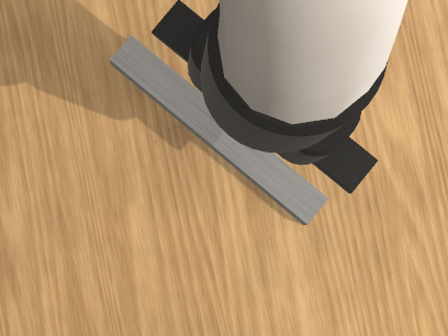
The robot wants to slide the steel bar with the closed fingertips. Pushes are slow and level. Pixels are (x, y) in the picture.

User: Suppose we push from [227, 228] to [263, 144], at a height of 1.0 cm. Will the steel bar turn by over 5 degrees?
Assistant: Yes
